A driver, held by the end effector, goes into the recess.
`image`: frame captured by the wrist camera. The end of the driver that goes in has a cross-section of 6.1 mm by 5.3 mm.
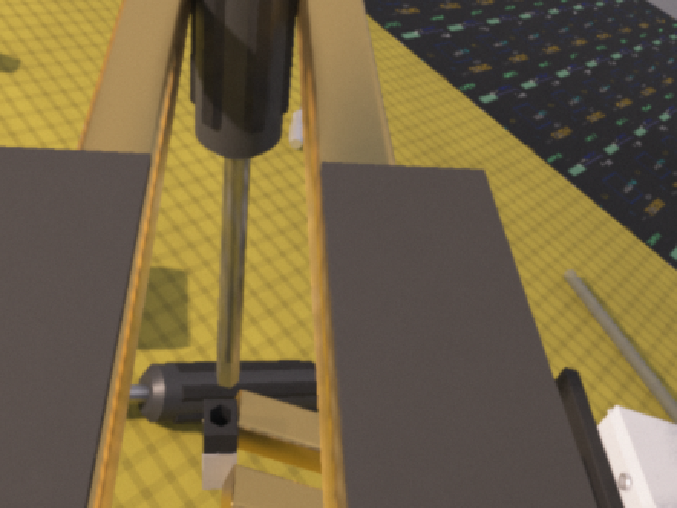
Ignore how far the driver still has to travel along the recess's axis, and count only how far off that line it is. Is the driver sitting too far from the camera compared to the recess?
Yes
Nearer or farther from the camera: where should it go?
nearer
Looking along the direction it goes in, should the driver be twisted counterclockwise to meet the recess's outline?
No.
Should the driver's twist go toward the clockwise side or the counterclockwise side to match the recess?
clockwise
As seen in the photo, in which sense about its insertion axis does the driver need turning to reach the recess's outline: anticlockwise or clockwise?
clockwise
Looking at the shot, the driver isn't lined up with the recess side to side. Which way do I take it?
Left
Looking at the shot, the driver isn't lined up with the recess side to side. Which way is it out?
Right
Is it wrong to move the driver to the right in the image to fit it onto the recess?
Yes
